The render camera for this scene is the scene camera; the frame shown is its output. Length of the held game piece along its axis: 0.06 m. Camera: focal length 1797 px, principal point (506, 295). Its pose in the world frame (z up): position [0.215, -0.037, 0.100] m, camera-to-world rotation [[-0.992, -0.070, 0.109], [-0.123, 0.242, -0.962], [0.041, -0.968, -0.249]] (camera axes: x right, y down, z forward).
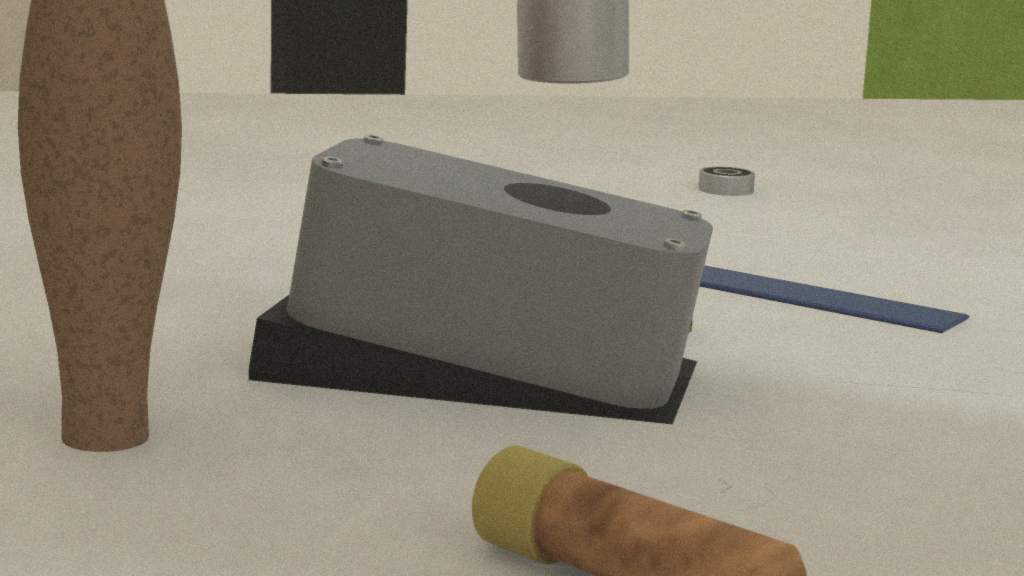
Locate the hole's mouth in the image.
(557, 198)
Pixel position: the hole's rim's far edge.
(559, 187)
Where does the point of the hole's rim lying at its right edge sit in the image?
(611, 209)
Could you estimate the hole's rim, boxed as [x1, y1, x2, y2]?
[503, 182, 611, 215]
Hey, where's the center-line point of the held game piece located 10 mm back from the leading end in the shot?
(573, 28)
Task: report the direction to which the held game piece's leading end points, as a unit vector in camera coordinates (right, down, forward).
[0.02, 0.96, 0.27]
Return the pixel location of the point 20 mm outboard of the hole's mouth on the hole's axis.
(575, 109)
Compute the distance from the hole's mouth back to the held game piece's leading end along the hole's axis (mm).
27.4
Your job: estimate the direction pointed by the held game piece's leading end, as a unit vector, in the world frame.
[-0.06, -0.03, -1.00]
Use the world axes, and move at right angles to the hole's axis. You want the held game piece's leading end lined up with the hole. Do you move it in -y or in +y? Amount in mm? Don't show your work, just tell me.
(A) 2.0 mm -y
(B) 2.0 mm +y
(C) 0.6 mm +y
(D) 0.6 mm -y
A
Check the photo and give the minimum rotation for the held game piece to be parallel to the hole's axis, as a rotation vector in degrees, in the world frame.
[1, -12, 0]
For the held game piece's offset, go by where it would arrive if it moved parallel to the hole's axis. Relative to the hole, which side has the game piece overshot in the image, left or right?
Left
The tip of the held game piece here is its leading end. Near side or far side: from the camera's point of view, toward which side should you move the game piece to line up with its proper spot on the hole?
Far side
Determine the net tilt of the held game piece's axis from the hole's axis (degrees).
12
